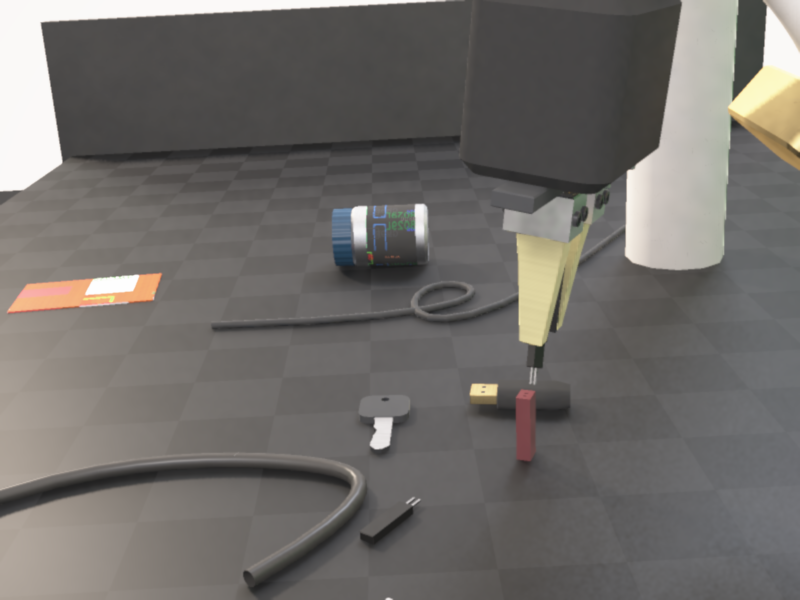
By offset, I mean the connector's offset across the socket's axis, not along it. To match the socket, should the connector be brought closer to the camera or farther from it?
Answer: Closer
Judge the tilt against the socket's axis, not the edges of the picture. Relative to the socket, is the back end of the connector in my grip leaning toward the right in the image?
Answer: Yes
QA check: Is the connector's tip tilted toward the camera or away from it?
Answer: The tip is tilted 26° toward the camera.
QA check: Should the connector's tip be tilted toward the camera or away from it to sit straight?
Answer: The tip should be tilted 26° away from the camera.
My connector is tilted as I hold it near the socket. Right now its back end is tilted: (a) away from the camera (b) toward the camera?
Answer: a
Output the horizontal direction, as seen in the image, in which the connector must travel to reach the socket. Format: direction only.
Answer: left
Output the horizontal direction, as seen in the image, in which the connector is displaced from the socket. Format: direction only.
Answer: right
